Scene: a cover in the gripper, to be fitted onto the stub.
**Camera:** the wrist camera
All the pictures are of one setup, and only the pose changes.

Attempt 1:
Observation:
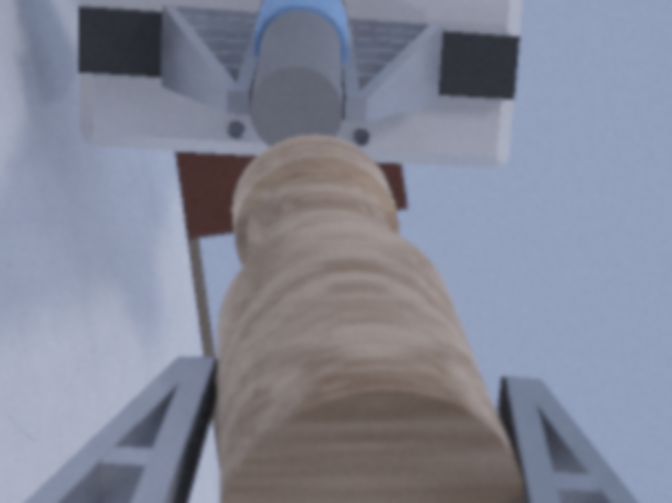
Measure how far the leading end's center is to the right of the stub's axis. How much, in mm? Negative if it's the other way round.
3.4
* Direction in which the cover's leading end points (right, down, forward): [-0.18, -0.42, 0.89]

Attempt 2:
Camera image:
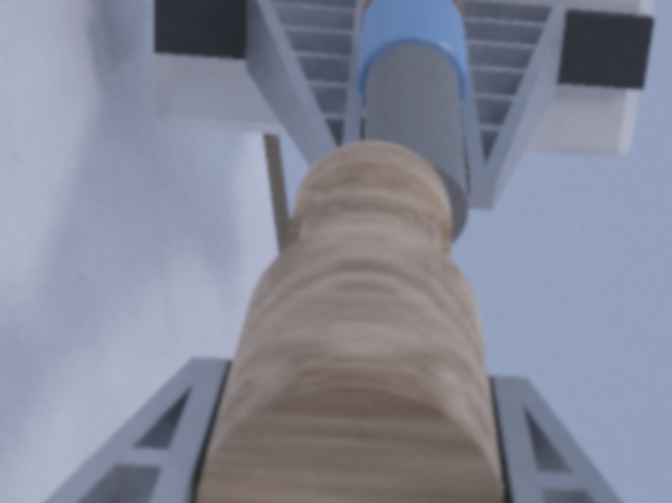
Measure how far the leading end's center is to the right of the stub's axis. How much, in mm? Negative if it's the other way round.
-6.3
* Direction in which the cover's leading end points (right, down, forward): [-0.03, -0.41, 0.91]

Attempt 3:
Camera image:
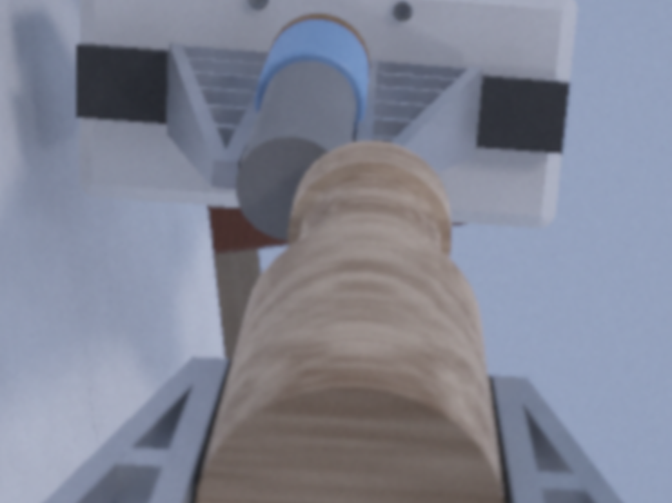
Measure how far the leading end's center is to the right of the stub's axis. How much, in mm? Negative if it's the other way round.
12.6
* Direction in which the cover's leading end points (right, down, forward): [-0.03, -0.41, 0.91]

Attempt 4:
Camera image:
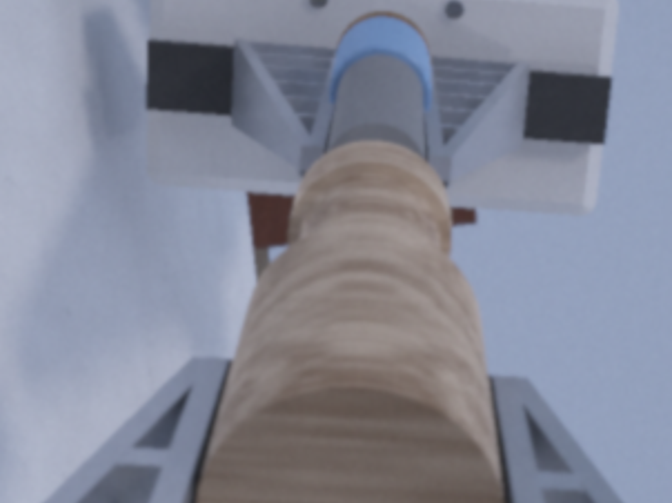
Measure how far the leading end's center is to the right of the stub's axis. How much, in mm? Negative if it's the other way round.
0.0
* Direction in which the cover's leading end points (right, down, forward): [-0.03, -0.41, 0.91]
